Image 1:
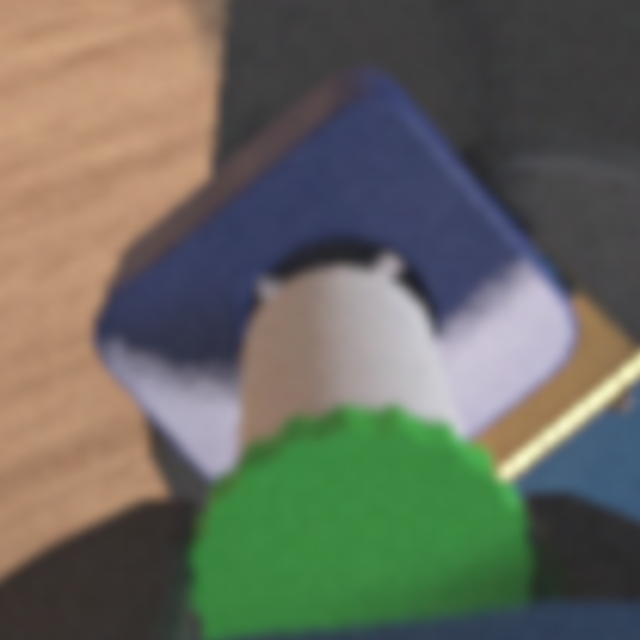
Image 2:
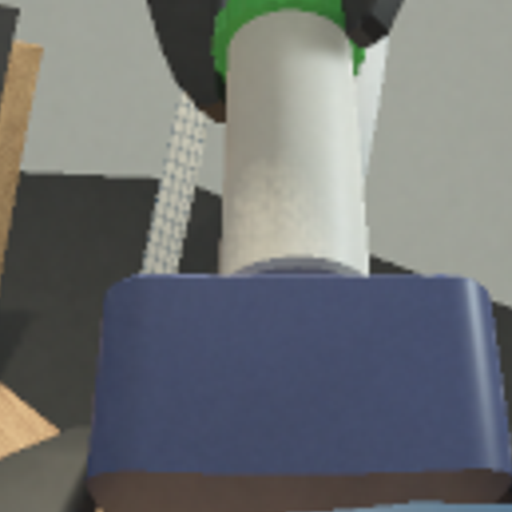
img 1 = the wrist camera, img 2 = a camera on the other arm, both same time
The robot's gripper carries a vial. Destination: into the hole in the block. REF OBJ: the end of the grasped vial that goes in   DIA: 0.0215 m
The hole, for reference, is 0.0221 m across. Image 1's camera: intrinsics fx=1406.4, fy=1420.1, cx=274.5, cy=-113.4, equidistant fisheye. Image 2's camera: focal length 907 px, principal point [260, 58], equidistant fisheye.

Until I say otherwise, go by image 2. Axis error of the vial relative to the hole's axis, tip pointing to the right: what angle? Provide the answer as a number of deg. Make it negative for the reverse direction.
0
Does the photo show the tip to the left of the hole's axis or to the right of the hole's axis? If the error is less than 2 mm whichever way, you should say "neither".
neither
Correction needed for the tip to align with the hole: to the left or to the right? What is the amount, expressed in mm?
0.1 mm right
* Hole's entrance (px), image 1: [336, 332]
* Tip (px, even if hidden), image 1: [339, 356]
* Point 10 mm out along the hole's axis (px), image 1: [339, 361]
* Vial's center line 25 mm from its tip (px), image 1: [348, 443]
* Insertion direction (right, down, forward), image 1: [0.01, -0.01, 1.00]
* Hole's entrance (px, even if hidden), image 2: [297, 350]
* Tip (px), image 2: [295, 300]
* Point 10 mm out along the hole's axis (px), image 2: [296, 287]
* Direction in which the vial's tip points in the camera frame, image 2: [0.00, 0.73, -0.69]
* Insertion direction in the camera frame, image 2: [0.00, 0.73, -0.69]
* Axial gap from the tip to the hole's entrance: 7.7 mm
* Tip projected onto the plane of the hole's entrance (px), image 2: [296, 349]
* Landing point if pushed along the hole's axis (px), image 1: [336, 334]
